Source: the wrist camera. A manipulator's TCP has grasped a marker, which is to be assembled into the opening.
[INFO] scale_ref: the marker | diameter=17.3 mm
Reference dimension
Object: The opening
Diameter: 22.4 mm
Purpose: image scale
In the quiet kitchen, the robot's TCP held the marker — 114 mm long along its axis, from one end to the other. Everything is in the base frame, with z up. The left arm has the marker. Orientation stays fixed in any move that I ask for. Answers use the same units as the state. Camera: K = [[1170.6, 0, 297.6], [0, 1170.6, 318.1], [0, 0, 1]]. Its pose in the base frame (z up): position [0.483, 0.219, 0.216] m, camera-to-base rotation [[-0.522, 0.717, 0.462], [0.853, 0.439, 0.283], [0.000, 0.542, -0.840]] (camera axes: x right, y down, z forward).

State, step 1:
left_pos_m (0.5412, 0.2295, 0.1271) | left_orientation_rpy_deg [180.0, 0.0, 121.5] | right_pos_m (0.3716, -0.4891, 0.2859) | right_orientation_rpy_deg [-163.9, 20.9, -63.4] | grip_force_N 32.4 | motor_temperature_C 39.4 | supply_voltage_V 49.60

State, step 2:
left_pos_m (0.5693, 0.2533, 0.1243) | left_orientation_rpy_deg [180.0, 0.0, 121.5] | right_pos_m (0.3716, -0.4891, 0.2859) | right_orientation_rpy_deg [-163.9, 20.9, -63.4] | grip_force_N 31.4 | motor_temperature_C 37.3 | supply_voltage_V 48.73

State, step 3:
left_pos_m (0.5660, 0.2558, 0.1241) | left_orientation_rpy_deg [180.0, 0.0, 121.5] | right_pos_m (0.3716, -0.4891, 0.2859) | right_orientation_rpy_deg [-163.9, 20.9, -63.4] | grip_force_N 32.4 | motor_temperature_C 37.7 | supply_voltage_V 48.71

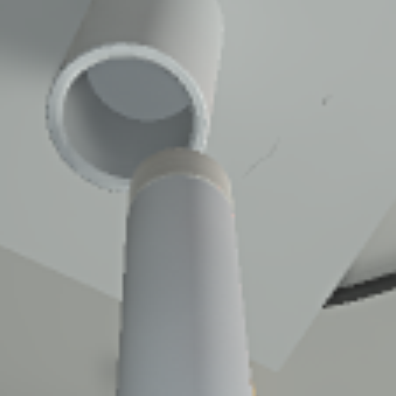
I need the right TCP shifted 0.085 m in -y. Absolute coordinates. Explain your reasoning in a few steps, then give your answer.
Now at (0.3716, -0.4891, 0.2859)
Move by (0.0000, -0.0850, 0.0000)
x: 0.3716 + 0.0000 = 0.3716
y: -0.4891 - 0.0850 = -0.5741
z: 0.2859 + 0.0000 = 0.2859
=> (0.3716, -0.5741, 0.2859)
